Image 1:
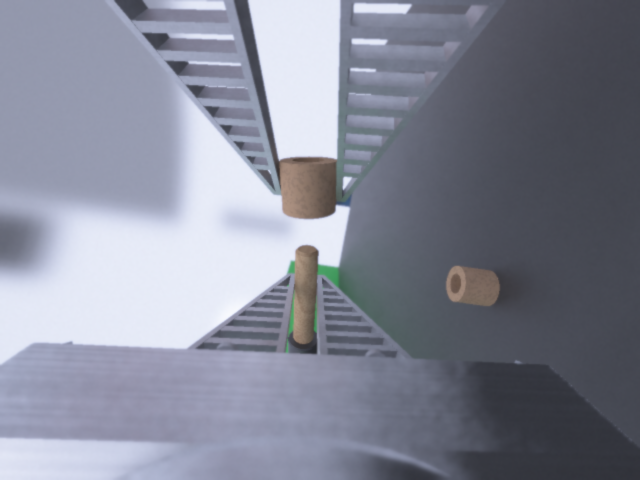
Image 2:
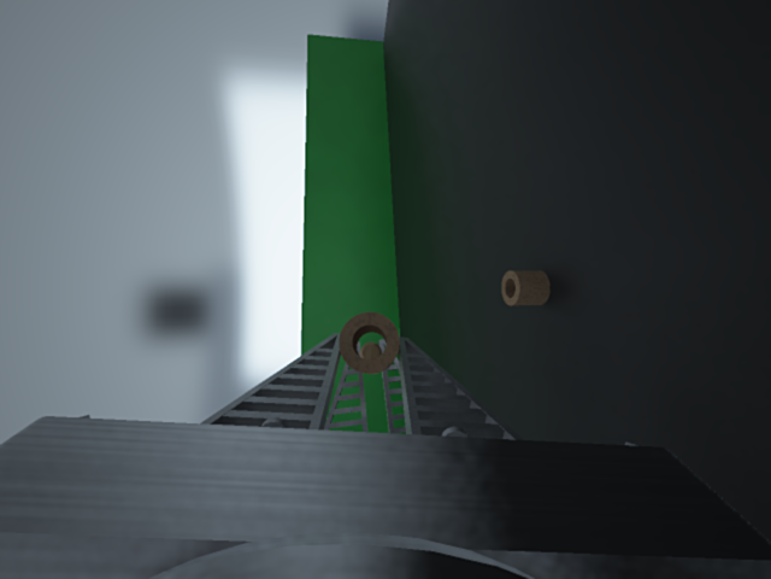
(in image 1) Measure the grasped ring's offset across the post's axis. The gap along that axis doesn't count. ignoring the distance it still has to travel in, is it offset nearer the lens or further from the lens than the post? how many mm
further from the lens, 1.5 mm
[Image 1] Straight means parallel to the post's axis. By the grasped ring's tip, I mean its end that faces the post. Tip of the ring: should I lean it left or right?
Left.
